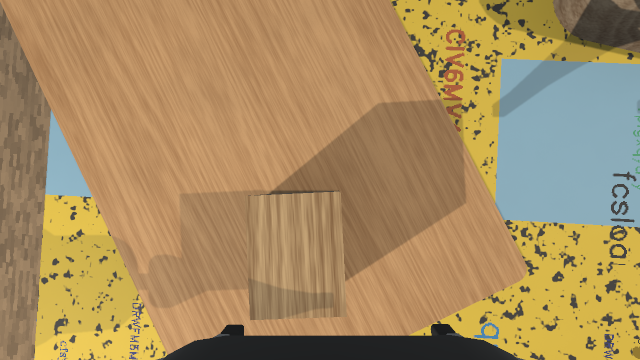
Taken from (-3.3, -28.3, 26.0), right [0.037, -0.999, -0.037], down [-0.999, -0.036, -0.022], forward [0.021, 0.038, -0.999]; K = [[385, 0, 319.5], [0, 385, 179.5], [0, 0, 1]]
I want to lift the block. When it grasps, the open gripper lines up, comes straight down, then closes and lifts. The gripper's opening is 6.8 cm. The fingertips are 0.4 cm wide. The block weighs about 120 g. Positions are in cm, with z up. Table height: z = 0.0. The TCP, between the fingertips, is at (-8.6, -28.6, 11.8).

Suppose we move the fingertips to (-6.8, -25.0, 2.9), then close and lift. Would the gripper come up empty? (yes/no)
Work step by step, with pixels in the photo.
Open fingertips: (221, 246) and (334, 244)
Their height above the table: 2.9 cm
Way in: a finger hits the block at (336, 262).
Answer: yes
